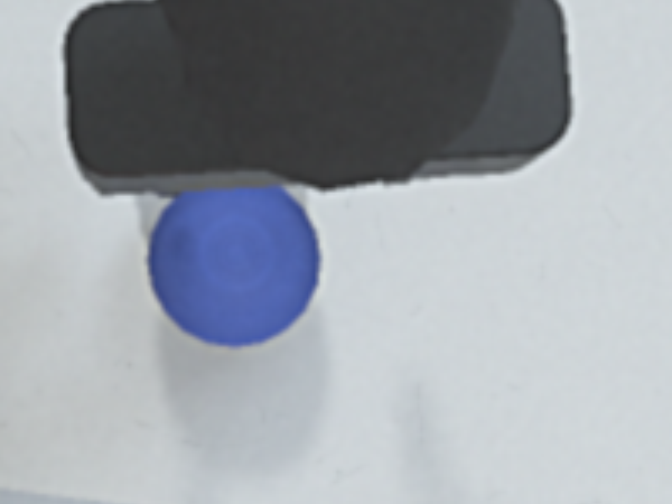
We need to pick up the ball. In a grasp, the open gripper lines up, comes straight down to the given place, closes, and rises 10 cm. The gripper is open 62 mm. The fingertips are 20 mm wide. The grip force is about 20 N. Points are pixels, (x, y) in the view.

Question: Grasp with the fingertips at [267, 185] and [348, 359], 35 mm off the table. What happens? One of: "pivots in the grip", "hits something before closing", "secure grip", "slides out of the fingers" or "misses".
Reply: hits something before closing
